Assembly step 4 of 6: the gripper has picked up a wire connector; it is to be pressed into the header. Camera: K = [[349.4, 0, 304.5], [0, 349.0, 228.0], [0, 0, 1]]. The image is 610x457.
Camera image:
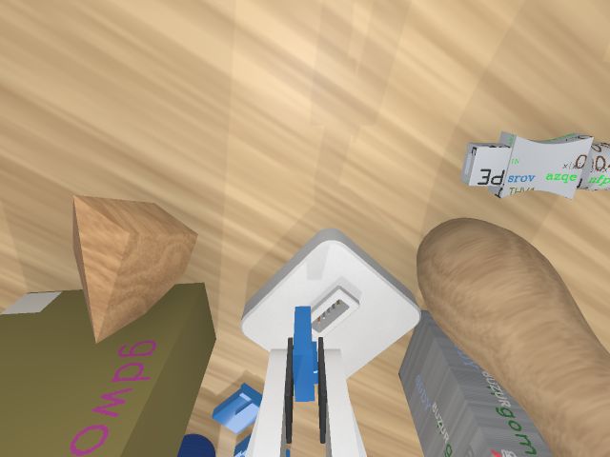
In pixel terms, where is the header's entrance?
[329, 316]
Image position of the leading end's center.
[303, 325]
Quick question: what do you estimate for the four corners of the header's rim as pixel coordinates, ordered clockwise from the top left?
[308, 325], [339, 298], [350, 307], [319, 333]
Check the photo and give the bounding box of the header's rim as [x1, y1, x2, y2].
[308, 298, 350, 333]
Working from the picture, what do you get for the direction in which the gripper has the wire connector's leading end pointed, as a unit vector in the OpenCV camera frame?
[0.00, -0.40, 0.91]
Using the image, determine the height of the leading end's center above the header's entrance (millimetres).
9 mm
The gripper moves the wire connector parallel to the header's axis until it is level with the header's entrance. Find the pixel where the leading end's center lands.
[303, 308]
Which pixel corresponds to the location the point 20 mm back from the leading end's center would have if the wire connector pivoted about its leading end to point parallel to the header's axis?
[303, 373]
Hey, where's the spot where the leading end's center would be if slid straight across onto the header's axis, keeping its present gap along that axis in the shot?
[330, 333]
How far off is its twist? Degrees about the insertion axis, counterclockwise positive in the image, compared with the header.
+45
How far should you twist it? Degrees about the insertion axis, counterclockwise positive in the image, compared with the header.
-45
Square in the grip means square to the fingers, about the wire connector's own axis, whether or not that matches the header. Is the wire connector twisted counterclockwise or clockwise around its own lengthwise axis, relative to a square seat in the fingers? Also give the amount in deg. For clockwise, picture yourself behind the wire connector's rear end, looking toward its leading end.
counterclockwise, 2 degrees
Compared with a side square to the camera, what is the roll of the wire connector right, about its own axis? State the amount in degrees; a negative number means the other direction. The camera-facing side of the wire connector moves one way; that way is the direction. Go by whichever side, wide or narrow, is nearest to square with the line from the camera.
-3
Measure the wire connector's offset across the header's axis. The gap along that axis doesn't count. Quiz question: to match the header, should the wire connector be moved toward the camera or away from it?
Away from it
